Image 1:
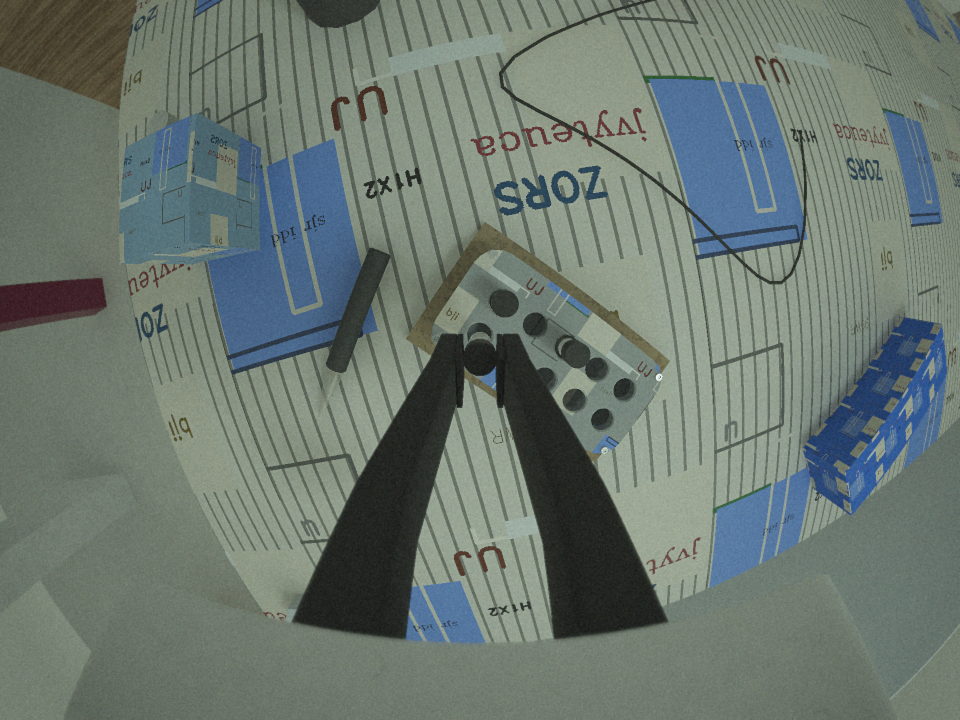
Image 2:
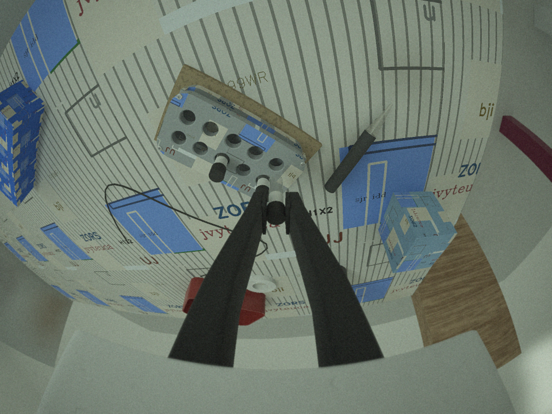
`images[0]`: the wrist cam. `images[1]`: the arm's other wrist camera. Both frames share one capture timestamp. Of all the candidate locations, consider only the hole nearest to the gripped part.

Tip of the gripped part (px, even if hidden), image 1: (480, 342)
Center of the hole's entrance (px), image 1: (479, 335)
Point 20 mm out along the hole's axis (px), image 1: (479, 341)
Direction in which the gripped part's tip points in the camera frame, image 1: [0.00, -0.19, 0.98]
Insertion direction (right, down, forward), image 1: [0.00, -0.19, 0.98]
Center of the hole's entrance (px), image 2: (276, 165)
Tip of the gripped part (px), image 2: (275, 179)
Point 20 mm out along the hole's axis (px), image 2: (276, 179)
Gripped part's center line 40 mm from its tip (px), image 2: (275, 218)
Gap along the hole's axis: 20 mm
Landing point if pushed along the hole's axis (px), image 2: (275, 164)
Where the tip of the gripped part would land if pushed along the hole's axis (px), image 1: (480, 336)
